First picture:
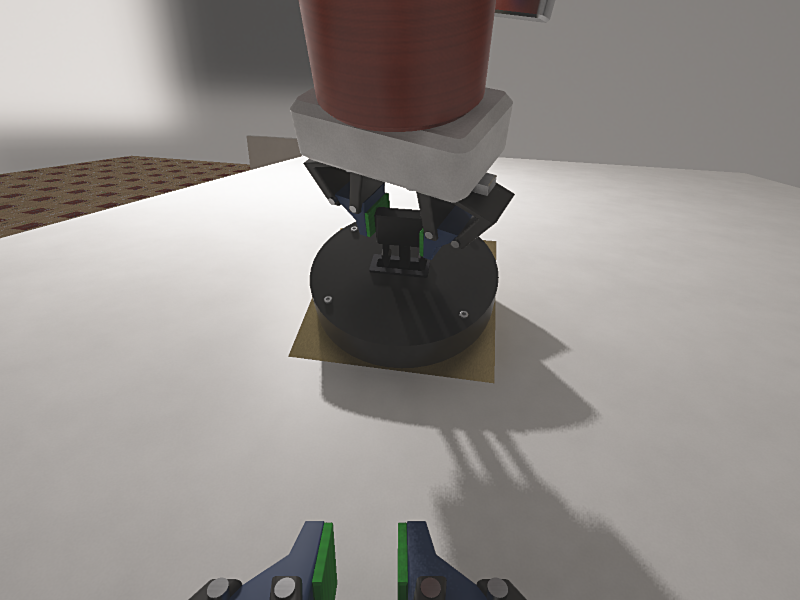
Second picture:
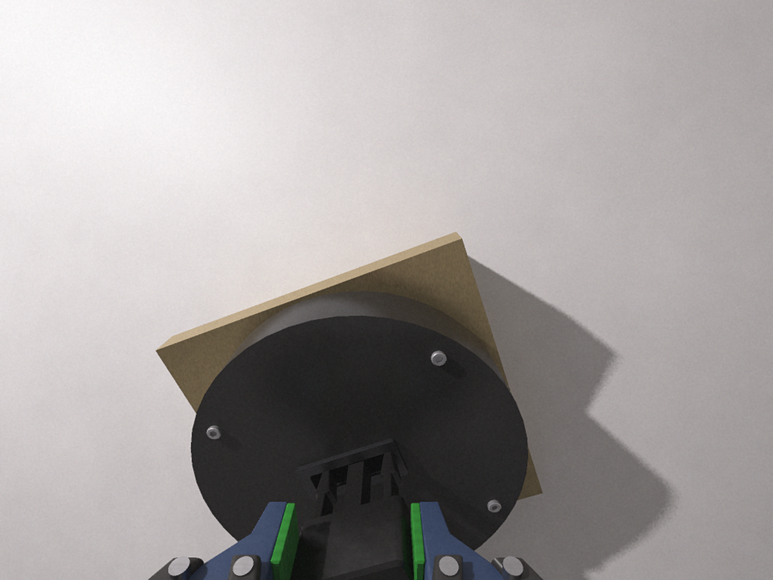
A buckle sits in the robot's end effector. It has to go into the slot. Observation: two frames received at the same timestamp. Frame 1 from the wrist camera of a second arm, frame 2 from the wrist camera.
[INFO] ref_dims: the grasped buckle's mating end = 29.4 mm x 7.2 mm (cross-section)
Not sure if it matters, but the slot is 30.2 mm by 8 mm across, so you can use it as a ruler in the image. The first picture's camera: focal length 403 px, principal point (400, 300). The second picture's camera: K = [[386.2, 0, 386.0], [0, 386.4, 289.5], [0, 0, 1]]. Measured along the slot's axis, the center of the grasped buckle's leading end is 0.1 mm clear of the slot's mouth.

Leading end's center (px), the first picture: (405, 264)
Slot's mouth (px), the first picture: (399, 264)
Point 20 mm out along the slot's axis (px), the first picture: (399, 240)
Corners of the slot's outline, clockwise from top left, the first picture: (378, 258), (423, 262), (422, 271), (375, 266)
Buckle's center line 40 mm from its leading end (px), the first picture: (403, 213)
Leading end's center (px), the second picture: (359, 469)
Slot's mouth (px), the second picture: (352, 473)
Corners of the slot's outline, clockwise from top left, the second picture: (308, 476), (387, 452), (395, 469), (318, 492)
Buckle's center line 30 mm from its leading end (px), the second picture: (353, 551)
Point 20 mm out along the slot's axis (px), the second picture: (346, 523)
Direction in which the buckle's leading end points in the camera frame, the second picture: [0.00, -0.33, 0.94]
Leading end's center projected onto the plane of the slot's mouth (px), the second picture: (360, 469)
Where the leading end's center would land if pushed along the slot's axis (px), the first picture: (405, 264)

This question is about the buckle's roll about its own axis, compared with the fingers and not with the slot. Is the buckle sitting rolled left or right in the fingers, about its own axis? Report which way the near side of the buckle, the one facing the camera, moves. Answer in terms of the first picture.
Right
